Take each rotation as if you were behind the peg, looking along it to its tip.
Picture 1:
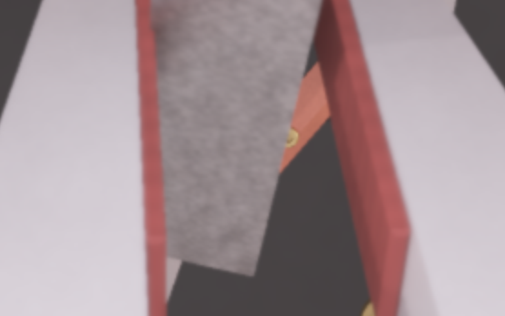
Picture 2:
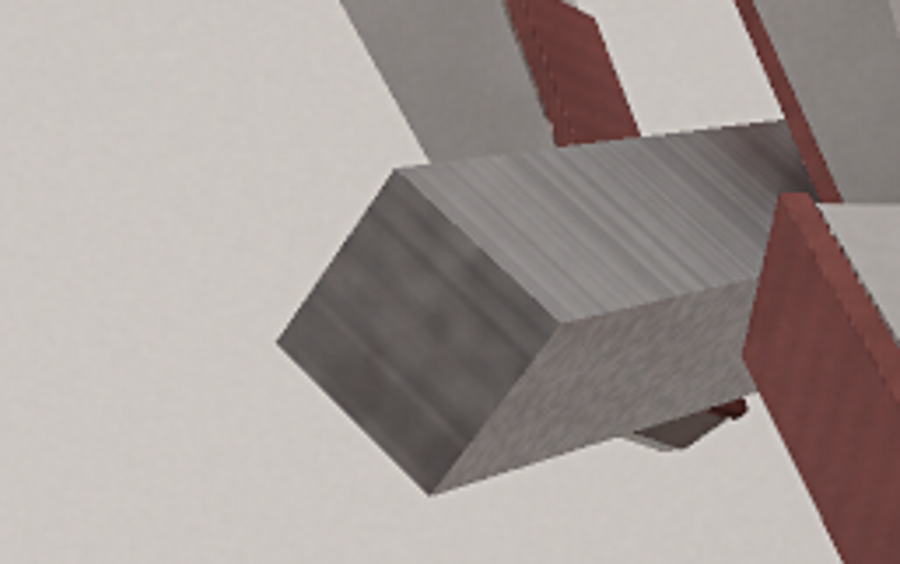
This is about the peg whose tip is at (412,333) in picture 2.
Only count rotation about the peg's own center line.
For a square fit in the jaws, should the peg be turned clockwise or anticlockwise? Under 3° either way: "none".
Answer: Anticlockwise

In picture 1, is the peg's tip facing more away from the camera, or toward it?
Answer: Away
